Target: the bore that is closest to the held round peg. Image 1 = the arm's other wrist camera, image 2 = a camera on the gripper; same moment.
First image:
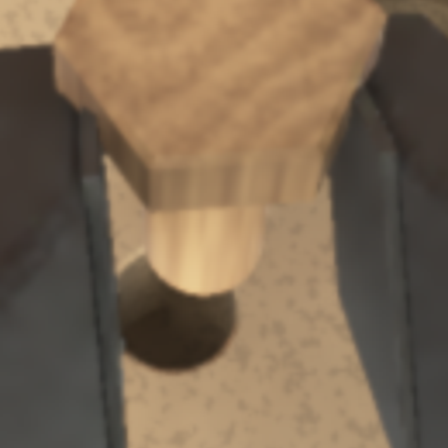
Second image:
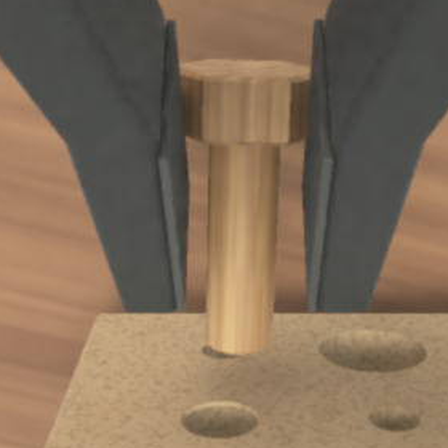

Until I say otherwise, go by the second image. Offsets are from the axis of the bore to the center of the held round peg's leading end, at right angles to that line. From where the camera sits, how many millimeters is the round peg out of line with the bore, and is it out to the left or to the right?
2.3 mm, to the right
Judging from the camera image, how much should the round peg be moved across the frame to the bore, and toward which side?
2.3 mm toward the left
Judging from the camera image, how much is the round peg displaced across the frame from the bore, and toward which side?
2.3 mm toward the right
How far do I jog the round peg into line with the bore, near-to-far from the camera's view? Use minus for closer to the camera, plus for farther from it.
-1.4 mm
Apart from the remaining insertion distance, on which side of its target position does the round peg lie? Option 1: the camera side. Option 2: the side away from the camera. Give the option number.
2
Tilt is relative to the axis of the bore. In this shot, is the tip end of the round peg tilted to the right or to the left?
It's tilted to the left.
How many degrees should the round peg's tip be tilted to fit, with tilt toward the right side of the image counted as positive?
2°
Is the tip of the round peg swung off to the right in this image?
No.
